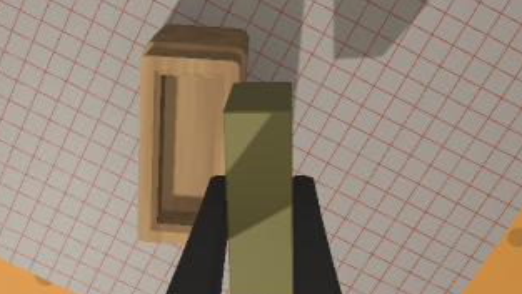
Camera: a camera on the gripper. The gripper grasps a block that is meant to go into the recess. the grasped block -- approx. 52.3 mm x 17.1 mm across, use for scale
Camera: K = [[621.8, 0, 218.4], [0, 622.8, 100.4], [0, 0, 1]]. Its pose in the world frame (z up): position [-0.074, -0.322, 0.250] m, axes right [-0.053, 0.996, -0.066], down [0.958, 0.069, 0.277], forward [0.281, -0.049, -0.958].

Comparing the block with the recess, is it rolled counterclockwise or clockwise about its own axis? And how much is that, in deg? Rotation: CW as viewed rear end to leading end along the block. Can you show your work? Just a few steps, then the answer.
Across its leading end, its midline runs from x=238, y=164 to x=291, y=165
Matched to the recess, that would run from x=238, y=162 to x=291, y=167
So it's rolled about 5° counterclockwise
Final answer: counterclockwise, 5°
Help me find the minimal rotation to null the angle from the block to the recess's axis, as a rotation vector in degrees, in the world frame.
[-3, 0, 0]
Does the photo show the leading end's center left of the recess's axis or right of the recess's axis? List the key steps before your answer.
Leading end at x=264, y=165, recess at x=186, y=155
Gap along the axis ≈ 19.7 mm
Pushed straight in, it lands at x=264, y=142
Its miss has a component of 75.0 px right
Scale that way ≈ 2.96 px/mm
Offset = 75.0 / 2.96 = 25.3 mm
Final answer: right
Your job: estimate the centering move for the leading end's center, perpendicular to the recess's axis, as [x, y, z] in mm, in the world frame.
[6.7, -26.1, 0.0]
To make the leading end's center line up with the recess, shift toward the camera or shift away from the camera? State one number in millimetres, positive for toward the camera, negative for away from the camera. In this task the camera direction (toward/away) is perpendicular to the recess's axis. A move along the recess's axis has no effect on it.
-9.1
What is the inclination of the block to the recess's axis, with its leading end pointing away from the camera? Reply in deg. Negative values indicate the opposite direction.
0
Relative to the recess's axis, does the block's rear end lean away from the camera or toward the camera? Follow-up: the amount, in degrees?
0°
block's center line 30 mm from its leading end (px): x=259, y=207
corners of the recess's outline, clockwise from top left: x=160, y=76, x=218, y=80, x=210, y=230, x=156, y=225
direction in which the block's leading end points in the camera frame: [0.11, -0.27, 0.96]
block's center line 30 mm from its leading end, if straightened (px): x=264, y=208
